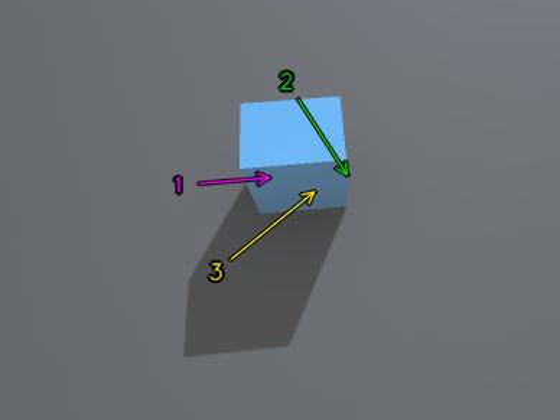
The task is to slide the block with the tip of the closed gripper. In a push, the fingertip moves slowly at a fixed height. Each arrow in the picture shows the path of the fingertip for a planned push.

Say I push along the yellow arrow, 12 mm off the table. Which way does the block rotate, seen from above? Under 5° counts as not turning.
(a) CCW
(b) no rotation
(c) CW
a
